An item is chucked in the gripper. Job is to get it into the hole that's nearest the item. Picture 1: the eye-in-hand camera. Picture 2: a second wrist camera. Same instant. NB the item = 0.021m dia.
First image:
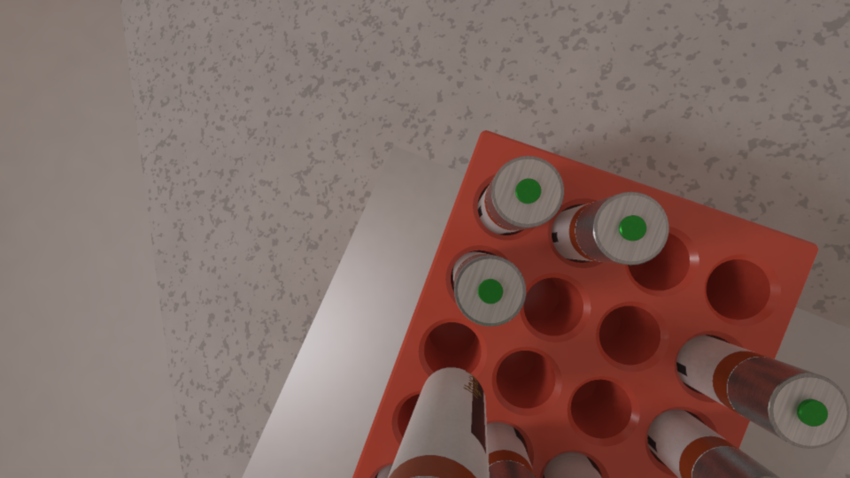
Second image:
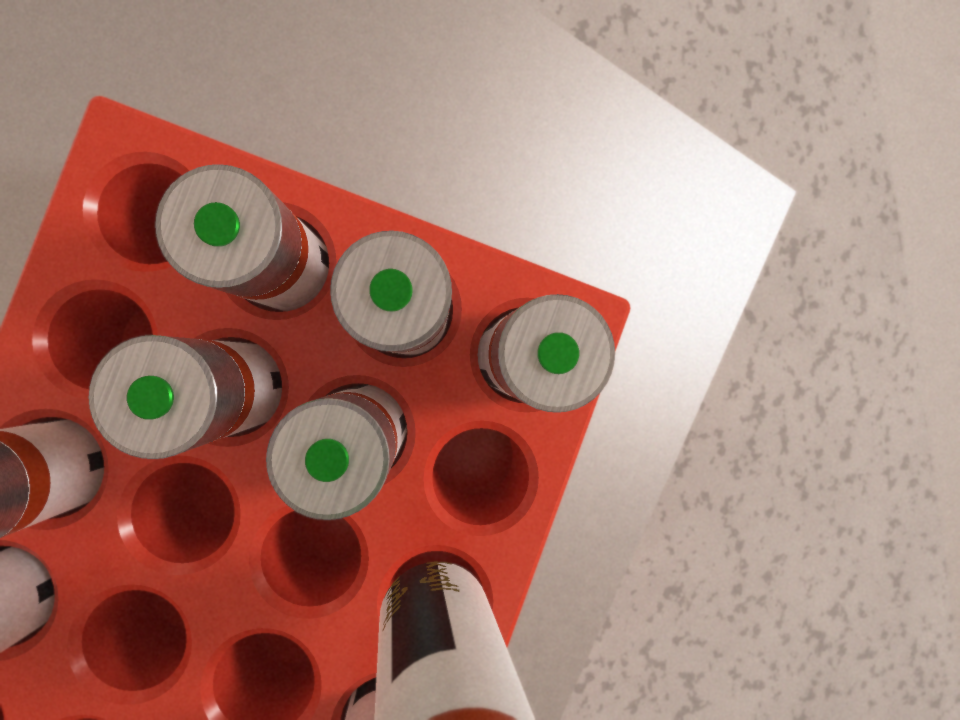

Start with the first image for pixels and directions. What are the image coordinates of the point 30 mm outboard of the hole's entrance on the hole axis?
[452, 381]

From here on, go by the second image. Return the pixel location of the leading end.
[434, 615]

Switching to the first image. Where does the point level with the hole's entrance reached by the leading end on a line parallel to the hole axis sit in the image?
[452, 371]

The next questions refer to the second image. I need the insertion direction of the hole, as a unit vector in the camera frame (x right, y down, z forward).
[-0.07, 0.00, 1.00]

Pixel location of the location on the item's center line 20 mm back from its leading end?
[443, 668]

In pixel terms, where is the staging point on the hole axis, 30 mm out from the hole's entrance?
[434, 669]

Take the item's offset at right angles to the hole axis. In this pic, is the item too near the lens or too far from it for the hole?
Too near

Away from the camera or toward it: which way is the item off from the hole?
toward

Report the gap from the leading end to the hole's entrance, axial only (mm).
25.0

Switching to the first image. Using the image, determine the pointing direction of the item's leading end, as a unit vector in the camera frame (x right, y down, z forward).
[0.15, 0.00, 0.99]

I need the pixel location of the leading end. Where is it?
[453, 399]

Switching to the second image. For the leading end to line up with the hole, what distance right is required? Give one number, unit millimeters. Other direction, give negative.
+0.2

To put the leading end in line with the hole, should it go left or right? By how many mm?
0.2 mm right

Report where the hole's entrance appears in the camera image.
[435, 603]

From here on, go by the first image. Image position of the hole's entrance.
[452, 352]

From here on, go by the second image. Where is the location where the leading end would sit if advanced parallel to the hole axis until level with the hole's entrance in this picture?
[435, 569]

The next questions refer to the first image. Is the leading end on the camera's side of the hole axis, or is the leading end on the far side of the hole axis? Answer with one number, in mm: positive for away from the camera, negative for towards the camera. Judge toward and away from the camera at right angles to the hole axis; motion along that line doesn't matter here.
+7.8

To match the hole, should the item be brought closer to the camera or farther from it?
Closer
